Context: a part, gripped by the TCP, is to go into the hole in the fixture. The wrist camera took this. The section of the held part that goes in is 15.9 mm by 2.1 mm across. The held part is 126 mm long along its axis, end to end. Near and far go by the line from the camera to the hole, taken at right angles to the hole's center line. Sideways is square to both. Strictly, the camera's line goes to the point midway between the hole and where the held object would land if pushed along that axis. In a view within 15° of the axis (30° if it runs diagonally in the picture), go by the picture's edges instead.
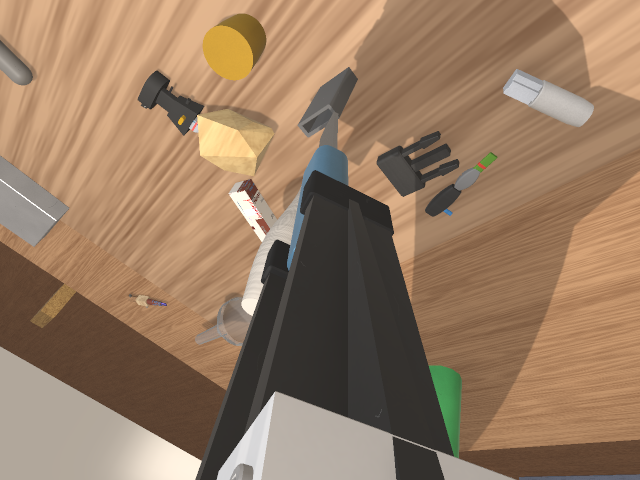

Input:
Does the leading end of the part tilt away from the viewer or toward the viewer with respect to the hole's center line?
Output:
Away
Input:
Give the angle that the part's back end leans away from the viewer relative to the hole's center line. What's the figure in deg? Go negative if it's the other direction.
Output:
-17.5
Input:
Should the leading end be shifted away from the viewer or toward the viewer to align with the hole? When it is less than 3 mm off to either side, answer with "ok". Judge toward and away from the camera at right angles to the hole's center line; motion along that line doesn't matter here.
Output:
Away
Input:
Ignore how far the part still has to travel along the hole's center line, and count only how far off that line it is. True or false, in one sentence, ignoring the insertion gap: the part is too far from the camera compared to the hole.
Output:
False, it is not too far from the camera.
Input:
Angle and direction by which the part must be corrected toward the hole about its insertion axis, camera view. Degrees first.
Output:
24.7° clockwise
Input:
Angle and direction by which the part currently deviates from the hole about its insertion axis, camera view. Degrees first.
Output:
24.7° counterclockwise
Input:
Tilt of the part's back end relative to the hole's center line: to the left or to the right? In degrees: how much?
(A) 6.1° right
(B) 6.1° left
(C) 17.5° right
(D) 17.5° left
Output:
A
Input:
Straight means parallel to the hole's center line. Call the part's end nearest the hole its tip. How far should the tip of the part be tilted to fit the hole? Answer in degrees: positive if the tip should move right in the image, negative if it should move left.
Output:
+6.1°
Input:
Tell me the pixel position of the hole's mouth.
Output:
(318, 121)
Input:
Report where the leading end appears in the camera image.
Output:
(329, 122)
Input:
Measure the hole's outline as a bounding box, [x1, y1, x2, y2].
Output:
[302, 108, 334, 133]
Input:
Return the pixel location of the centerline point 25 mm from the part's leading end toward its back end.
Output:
(328, 137)
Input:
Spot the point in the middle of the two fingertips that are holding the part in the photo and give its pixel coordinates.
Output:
(326, 231)
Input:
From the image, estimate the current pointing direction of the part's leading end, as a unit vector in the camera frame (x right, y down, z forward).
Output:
[0.04, -0.53, 0.85]
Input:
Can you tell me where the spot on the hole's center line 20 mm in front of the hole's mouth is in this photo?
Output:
(307, 141)
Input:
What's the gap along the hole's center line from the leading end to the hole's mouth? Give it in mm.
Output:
3.0 mm
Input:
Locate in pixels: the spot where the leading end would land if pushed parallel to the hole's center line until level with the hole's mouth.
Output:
(330, 119)
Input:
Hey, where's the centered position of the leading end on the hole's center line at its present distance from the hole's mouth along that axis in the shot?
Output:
(316, 124)
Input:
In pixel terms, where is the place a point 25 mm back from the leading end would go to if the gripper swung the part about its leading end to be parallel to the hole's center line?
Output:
(316, 148)
